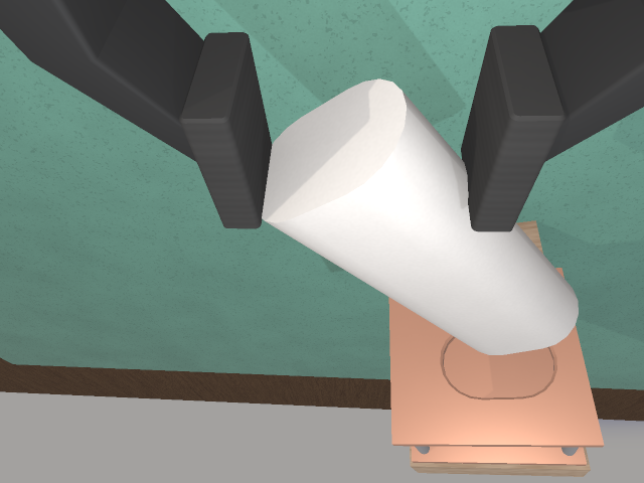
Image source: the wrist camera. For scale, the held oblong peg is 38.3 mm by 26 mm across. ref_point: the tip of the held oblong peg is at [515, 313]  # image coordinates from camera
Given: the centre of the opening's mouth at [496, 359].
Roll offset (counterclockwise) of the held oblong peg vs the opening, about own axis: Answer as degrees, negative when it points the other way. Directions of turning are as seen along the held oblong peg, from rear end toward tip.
0

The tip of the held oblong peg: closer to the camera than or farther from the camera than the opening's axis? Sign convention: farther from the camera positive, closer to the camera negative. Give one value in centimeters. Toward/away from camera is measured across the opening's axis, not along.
+0.74

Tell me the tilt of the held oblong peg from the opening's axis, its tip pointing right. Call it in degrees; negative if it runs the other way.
+21

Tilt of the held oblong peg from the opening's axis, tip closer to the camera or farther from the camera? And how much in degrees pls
Farther, 4°

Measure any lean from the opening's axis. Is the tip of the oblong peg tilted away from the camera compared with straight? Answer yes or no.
yes

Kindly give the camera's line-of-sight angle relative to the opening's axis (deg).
18°

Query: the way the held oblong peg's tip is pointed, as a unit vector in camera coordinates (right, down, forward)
[0.64, 0.41, 0.65]

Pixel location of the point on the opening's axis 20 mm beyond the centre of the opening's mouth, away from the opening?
[494, 341]

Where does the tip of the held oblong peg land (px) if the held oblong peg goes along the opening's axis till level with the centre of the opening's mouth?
[514, 341]
